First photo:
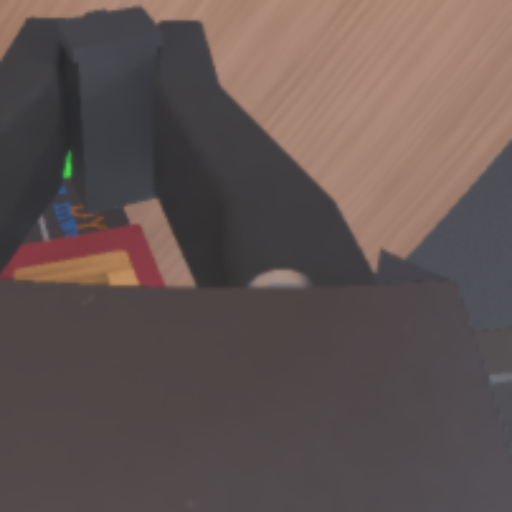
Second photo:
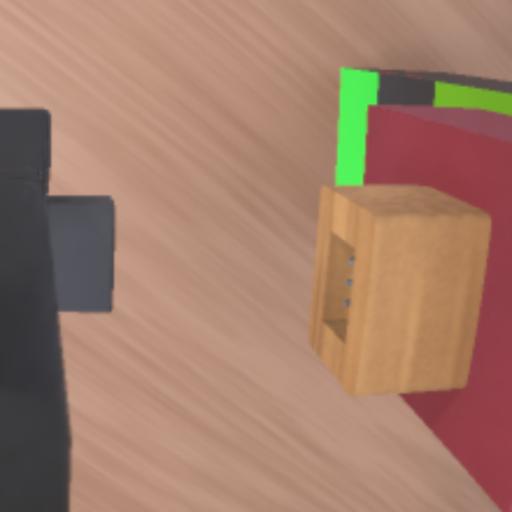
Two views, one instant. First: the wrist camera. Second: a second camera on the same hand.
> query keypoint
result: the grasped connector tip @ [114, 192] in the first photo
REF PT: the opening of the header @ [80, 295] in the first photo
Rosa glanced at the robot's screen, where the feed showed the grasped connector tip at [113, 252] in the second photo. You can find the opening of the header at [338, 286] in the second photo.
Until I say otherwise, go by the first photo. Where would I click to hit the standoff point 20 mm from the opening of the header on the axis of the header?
[72, 209]
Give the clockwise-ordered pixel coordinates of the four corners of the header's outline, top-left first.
[43, 284], [106, 272], [118, 305], [52, 318]
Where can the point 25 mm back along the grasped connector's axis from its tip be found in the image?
[108, 42]
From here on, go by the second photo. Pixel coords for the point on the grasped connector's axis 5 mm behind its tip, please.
[63, 251]
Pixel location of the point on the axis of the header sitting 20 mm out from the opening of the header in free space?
[164, 290]
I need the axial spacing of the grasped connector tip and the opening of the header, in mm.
26.0 mm
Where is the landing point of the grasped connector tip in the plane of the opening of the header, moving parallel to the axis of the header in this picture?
[357, 249]
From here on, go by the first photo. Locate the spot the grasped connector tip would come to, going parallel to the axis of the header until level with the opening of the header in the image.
[119, 308]
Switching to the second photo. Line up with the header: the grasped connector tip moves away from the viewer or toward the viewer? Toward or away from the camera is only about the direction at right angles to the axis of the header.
Away
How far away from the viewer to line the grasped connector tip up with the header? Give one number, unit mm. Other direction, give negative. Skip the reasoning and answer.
5.9
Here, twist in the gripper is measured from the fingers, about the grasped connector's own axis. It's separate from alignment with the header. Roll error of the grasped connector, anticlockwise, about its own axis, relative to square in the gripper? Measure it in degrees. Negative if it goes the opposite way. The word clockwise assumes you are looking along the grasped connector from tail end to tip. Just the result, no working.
23.8
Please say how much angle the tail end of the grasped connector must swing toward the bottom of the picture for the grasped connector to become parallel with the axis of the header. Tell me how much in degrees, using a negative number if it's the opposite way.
1.4
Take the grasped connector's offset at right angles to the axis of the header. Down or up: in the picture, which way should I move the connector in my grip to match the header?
down
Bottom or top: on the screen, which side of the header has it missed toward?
top
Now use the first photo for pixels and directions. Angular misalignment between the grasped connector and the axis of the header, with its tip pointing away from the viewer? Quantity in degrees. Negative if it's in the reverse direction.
-2.7
